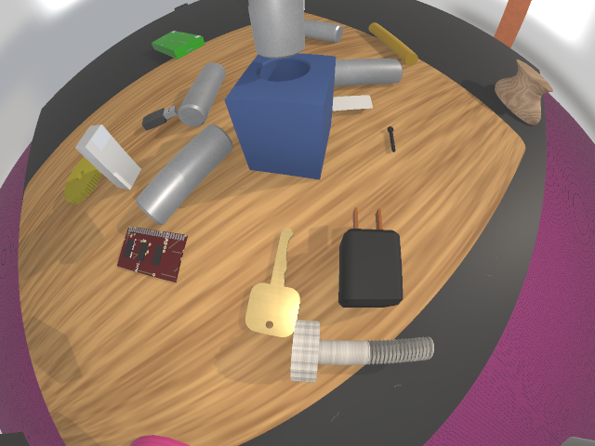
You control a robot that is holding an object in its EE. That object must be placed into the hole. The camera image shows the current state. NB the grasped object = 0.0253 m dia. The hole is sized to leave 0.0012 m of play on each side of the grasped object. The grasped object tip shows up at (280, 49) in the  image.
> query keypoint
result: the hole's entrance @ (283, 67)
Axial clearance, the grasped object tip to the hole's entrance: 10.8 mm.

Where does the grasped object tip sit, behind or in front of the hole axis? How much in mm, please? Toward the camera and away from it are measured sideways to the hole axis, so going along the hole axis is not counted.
2 mm behind
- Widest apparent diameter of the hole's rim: 51 px
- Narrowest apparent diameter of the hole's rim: 23 px
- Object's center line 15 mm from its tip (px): (277, 24)
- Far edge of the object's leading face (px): (279, 42)
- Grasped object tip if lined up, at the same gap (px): (281, 51)
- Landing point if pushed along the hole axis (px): (282, 66)
